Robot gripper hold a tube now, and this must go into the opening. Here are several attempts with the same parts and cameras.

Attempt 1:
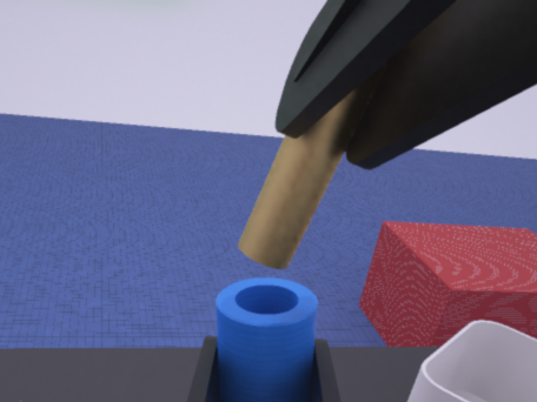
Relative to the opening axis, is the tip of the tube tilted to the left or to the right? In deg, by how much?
22 degrees left

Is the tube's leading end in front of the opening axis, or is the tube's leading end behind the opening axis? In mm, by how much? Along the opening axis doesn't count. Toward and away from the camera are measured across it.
1.9 mm in front
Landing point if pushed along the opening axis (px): (262, 303)
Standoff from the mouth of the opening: 10.6 mm

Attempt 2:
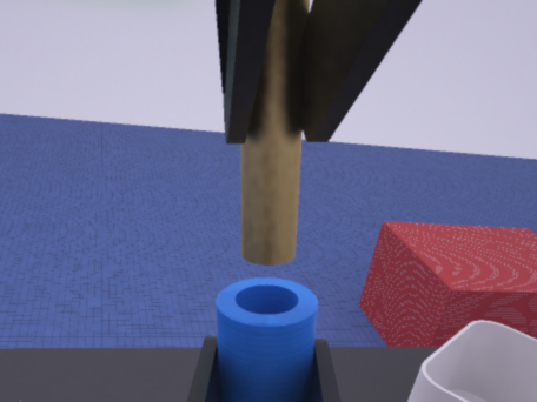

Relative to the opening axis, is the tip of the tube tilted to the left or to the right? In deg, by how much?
0 degrees

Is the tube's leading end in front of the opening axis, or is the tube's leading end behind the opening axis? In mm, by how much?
0.0 mm
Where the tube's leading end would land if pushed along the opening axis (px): (266, 298)
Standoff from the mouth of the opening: 9.9 mm

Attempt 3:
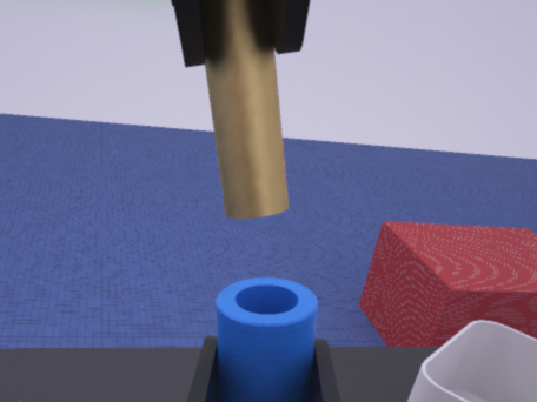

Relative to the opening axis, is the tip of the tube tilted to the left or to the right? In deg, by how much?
8 degrees right

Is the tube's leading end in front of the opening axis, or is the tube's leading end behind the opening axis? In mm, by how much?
11.4 mm in front
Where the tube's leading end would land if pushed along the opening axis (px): (255, 327)
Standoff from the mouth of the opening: 22.6 mm

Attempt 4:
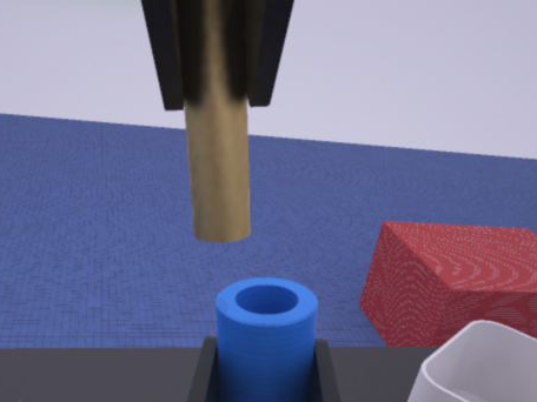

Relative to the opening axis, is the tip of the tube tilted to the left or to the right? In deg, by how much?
2 degrees right

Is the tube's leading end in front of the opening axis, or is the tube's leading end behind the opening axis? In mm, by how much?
2.2 mm in front
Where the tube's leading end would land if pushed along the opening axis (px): (223, 303)
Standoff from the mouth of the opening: 15.1 mm

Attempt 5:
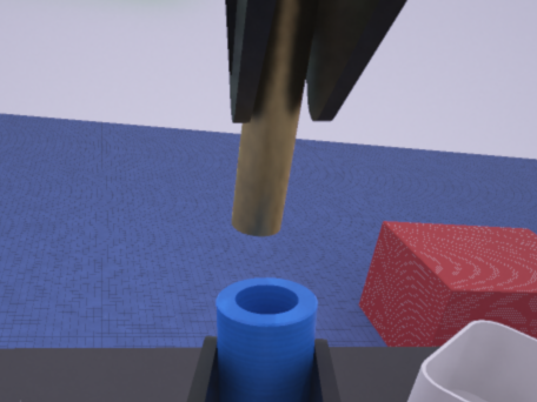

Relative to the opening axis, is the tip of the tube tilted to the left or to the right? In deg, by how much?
7 degrees left

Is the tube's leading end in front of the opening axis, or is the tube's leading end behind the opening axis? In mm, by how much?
12.7 mm behind
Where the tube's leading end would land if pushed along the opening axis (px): (255, 272)
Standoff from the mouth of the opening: 11.2 mm

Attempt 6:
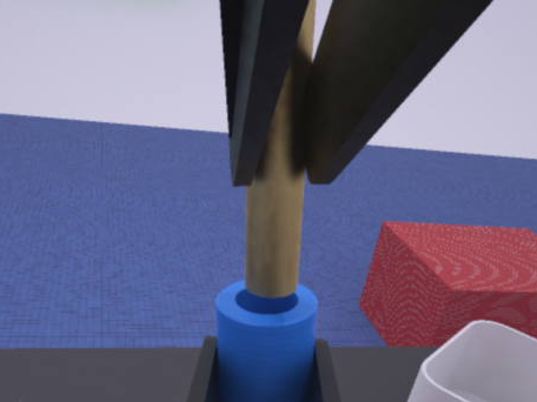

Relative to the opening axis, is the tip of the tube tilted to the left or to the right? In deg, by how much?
0 degrees

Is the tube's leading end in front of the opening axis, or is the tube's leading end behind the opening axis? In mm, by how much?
0.1 mm behind
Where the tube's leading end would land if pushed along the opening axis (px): (270, 298)
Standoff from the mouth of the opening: 3.1 mm
